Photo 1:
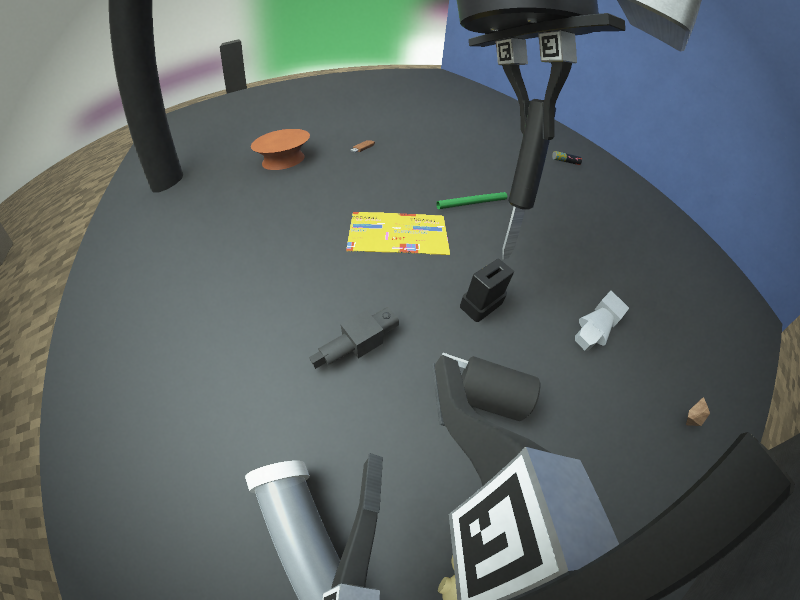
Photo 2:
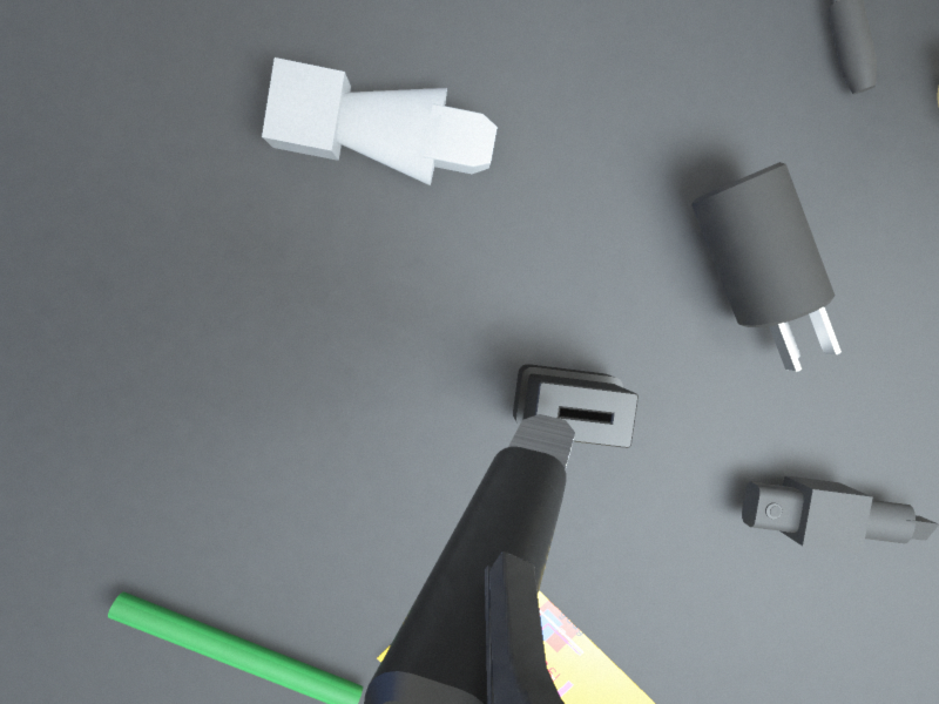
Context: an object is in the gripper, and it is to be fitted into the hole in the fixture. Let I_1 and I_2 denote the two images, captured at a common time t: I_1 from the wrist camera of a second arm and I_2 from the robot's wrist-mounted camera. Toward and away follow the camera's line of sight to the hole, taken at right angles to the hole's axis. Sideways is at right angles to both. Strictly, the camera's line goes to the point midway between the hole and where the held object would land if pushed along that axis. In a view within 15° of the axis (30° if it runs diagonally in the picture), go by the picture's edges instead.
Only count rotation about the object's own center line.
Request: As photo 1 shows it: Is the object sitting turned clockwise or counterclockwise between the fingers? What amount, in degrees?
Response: 20° counterclockwise
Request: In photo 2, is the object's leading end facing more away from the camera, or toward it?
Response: away
